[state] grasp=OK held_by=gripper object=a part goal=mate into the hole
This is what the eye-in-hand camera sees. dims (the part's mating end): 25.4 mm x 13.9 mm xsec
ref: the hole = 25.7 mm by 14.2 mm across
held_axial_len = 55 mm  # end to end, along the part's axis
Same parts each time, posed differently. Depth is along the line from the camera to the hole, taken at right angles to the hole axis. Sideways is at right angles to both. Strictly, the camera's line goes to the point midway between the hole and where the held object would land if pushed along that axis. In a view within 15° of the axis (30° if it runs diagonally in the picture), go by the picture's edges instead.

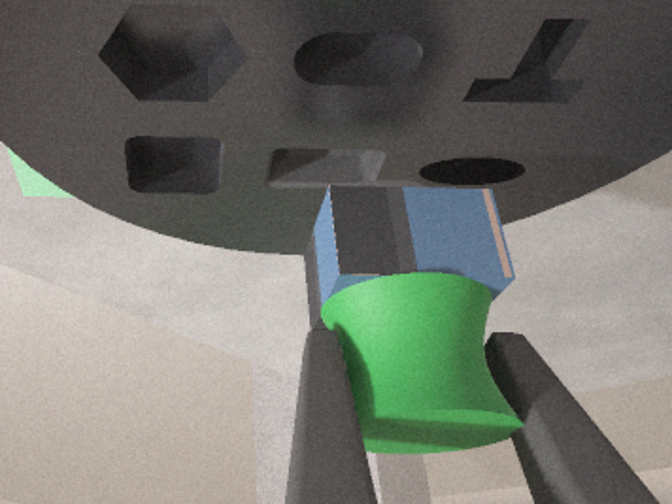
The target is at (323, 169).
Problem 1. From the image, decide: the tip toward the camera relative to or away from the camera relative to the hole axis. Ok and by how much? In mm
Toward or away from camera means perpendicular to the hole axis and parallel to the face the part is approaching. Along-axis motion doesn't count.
Toward, 3.5 mm
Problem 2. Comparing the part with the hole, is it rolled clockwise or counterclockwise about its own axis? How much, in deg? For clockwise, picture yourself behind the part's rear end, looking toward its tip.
Clockwise, 1°
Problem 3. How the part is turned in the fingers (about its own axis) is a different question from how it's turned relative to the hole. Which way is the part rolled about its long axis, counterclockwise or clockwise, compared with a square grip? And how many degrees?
0°
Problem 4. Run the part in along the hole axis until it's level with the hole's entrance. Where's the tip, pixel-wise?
(377, 152)

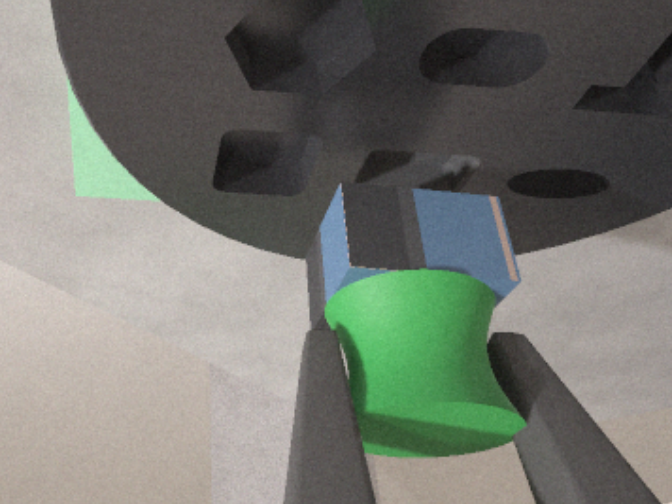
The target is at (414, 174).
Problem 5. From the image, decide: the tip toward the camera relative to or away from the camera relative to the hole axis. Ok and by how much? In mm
Toward, 5.9 mm
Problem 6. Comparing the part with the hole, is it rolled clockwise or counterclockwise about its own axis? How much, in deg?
0°
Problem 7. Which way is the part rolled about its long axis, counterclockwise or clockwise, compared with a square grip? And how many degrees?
Clockwise, 4°
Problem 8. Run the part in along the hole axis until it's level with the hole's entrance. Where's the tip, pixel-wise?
(383, 166)

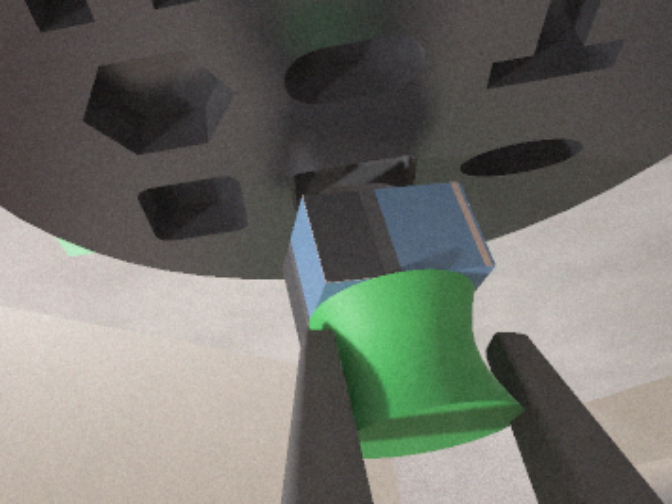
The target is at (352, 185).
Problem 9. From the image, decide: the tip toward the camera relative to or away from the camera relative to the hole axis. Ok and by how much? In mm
Away, 2.3 mm
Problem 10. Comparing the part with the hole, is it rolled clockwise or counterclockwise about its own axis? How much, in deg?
Clockwise, 13°
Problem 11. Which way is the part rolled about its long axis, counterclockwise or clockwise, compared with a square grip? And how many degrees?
0°
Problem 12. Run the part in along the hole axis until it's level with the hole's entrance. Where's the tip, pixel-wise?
(352, 191)

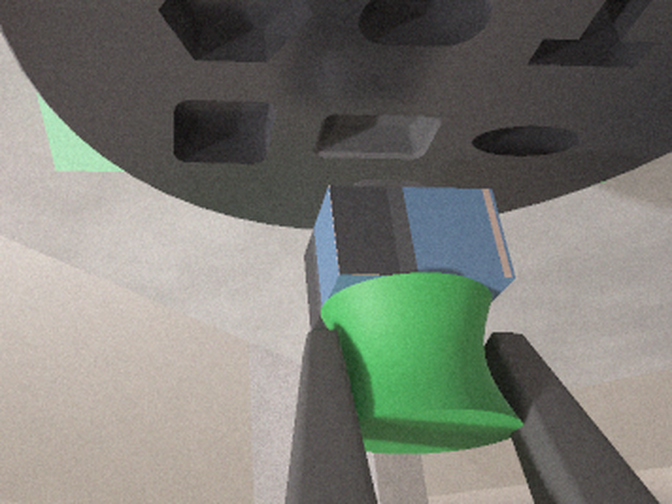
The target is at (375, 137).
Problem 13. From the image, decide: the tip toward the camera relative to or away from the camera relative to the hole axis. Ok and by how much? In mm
0.0 mm
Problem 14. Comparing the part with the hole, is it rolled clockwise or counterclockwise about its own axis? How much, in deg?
0°
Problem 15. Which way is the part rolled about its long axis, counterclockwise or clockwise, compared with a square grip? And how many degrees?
0°
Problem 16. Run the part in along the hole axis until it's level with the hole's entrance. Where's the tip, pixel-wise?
(375, 137)

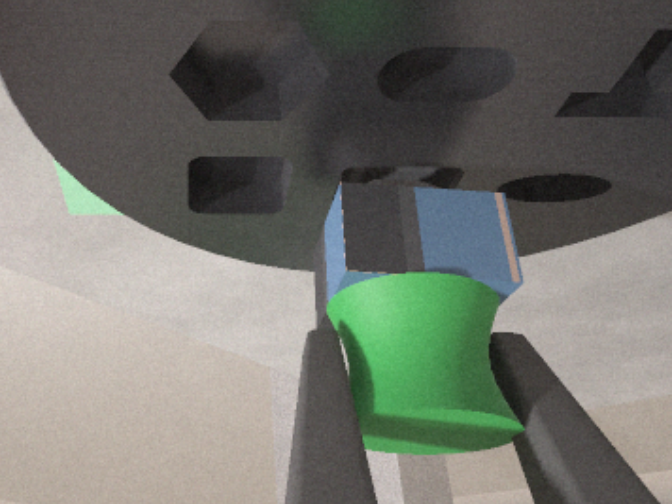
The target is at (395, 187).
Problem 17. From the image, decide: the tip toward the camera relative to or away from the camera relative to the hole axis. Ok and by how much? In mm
Toward, 2.1 mm
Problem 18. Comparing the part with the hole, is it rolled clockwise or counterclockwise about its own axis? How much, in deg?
Clockwise, 2°
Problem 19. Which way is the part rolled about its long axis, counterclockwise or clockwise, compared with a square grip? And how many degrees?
0°
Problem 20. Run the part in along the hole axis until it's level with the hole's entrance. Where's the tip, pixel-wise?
(395, 182)

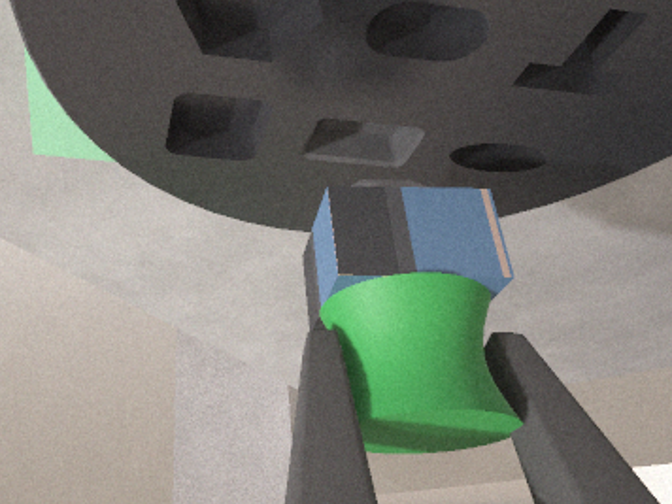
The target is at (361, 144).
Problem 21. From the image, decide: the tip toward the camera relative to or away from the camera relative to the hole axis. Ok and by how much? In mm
Toward, 5.1 mm
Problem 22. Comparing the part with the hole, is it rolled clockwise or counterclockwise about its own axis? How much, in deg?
Counterclockwise, 7°
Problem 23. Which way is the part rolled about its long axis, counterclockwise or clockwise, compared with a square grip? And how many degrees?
0°
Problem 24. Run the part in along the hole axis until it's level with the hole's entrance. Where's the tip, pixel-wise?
(372, 129)

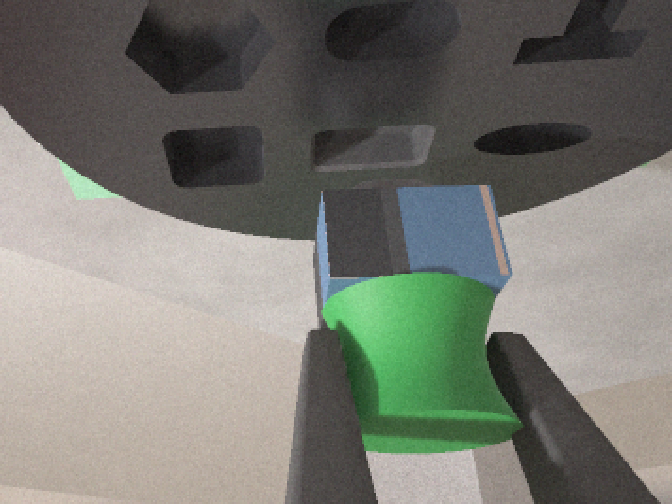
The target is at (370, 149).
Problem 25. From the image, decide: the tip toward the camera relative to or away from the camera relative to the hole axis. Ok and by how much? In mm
Away, 1.2 mm
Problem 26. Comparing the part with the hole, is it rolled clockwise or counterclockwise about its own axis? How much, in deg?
Clockwise, 1°
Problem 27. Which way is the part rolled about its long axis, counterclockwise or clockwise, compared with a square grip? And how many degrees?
Counterclockwise, 7°
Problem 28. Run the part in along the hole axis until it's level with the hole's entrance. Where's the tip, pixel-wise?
(381, 150)
